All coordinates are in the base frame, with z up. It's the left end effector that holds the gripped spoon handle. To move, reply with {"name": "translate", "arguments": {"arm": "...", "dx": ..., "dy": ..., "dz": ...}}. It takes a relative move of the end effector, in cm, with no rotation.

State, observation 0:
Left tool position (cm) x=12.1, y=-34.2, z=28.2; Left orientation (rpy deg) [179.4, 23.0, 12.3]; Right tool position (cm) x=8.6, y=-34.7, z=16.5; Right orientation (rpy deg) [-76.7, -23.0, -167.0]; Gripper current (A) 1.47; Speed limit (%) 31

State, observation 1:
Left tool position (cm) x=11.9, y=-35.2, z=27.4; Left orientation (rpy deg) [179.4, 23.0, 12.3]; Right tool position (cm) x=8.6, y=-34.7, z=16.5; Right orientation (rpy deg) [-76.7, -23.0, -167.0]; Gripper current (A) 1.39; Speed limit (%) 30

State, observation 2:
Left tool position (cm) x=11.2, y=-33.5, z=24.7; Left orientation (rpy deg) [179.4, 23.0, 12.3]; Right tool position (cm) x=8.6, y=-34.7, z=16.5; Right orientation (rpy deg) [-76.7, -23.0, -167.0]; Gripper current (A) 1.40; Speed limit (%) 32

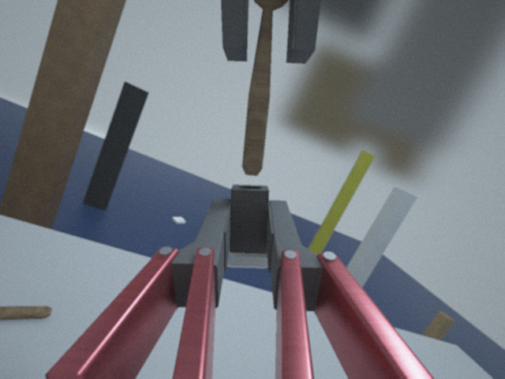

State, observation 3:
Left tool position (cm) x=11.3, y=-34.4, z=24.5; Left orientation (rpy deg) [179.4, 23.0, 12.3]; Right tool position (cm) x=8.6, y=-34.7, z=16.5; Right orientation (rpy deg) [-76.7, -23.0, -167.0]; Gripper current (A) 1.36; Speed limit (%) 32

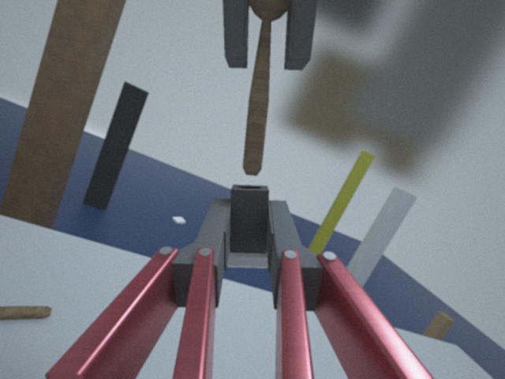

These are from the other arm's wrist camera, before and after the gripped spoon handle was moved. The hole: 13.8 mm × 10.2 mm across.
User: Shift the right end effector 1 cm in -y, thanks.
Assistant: {"name": "translate", "arguments": {"arm": "right", "dx": 0.0, "dy": -1.0, "dz": 0.0}}
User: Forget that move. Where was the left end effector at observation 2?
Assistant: x=11.2, y=-33.5, z=24.7
